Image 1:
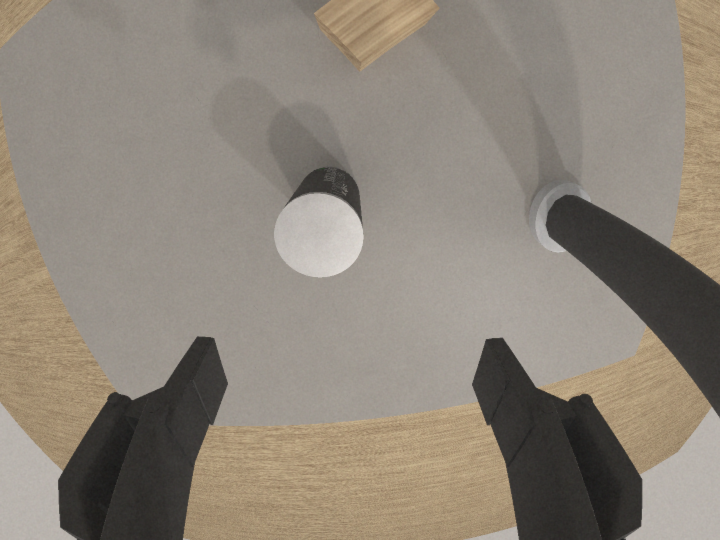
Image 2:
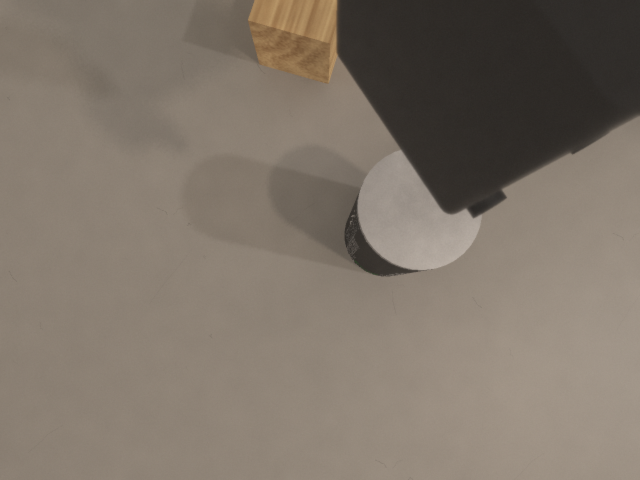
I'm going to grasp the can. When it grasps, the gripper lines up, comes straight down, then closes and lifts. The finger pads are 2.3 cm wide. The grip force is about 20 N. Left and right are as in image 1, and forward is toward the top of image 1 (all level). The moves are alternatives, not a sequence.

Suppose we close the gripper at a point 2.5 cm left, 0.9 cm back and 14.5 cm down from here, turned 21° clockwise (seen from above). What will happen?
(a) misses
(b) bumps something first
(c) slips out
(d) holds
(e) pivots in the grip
d

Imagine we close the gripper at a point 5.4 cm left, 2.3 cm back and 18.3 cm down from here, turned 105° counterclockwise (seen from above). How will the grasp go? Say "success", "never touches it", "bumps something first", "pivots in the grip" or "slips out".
slips out

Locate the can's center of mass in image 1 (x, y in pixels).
(324, 213)

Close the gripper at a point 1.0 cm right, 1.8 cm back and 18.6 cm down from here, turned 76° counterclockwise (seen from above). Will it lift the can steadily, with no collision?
No

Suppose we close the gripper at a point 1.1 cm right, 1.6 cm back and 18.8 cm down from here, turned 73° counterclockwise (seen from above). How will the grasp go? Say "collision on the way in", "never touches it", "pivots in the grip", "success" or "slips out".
slips out

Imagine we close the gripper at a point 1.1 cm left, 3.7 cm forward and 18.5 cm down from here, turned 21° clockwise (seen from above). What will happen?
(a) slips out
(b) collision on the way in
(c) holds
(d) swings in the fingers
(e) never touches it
a
